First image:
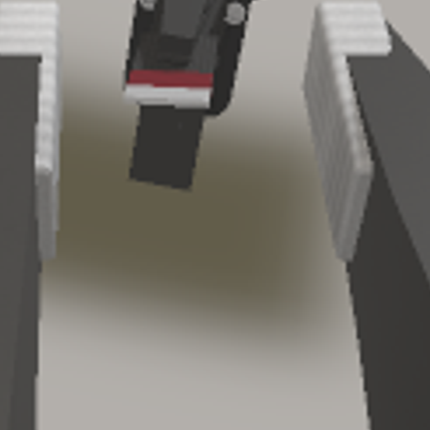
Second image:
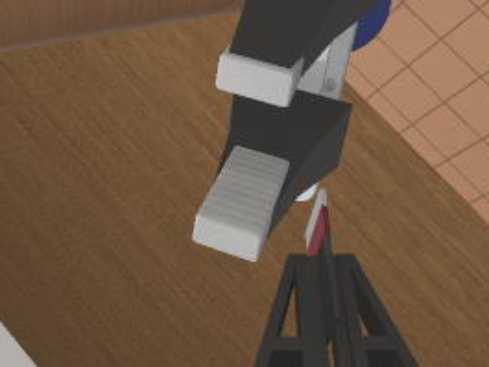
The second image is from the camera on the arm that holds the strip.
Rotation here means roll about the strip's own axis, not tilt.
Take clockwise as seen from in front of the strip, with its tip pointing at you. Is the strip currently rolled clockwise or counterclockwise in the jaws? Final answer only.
counterclockwise
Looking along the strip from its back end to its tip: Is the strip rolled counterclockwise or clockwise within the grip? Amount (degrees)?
8.4° clockwise
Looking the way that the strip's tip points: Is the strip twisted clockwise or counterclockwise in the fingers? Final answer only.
clockwise
